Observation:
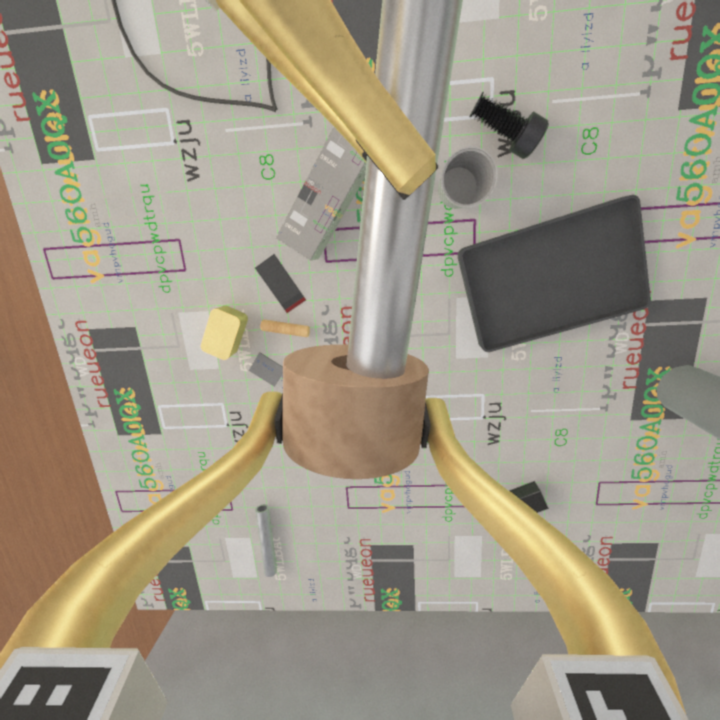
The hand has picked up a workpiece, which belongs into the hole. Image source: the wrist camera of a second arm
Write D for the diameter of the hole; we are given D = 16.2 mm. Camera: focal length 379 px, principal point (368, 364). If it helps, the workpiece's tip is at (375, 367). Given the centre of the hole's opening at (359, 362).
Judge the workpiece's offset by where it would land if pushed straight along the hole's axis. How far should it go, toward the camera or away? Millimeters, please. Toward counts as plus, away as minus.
-6 mm
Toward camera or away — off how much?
6 mm toward the camera.
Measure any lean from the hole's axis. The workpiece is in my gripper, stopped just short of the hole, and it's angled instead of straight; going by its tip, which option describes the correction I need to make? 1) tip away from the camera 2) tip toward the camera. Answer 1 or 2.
2
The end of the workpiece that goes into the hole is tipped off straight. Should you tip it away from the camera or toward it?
toward
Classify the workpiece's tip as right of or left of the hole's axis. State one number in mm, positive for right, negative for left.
+4
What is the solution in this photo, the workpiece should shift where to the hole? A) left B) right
A
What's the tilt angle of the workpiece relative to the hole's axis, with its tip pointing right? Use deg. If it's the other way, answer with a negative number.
-2.7
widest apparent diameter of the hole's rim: 57 px
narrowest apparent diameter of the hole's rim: 16 px
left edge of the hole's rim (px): (331, 360)
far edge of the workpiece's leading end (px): (375, 357)
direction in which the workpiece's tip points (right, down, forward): [-0.11, 0.93, 0.35]
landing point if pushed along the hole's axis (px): (375, 369)
